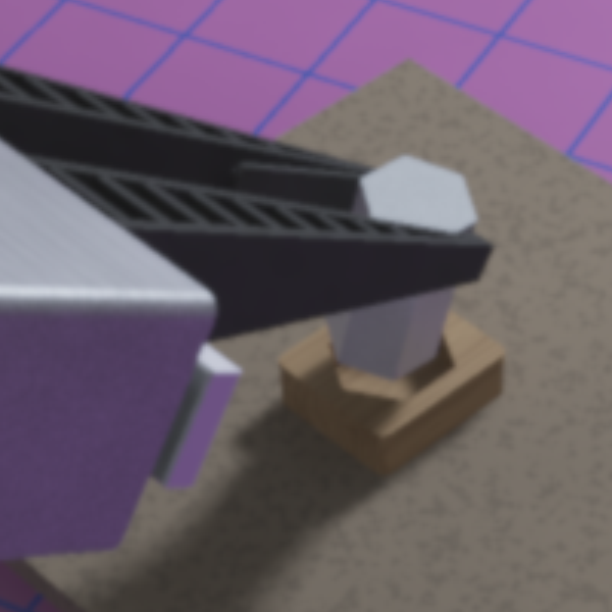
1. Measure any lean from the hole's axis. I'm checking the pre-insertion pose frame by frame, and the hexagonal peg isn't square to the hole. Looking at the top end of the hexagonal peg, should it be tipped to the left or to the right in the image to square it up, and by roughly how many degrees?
To the left, about 12°
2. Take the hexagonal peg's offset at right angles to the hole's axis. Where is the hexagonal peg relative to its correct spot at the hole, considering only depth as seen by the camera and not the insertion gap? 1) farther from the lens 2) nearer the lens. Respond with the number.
2
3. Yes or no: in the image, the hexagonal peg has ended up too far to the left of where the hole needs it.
Yes
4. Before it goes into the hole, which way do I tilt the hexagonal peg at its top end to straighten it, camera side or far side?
Far side
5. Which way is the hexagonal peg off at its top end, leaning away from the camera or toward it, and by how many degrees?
Toward the camera, 5°
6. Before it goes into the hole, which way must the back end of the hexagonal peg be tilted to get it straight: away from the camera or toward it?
The back end must be tilted 5° away from the camera.
